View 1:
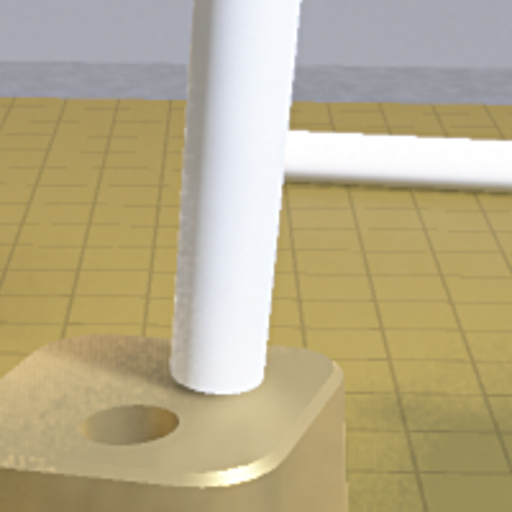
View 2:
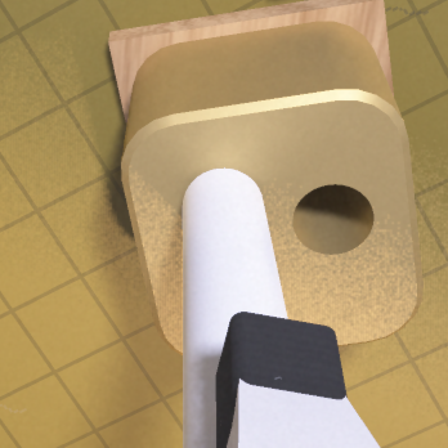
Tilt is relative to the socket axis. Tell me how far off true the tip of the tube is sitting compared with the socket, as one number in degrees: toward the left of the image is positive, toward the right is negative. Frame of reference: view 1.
7°

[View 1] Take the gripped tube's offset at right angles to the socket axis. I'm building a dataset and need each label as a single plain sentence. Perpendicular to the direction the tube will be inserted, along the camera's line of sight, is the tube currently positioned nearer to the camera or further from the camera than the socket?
It is positioned further from the camera.

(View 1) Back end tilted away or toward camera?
toward

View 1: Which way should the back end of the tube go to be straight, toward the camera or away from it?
Away from the camera, by 6°.

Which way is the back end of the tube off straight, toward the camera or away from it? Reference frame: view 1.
Toward the camera, by 6°.

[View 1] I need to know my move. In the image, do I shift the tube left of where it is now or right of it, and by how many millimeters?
Left of it, 14 mm

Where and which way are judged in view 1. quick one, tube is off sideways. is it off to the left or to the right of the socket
to the right

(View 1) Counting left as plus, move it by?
14 mm
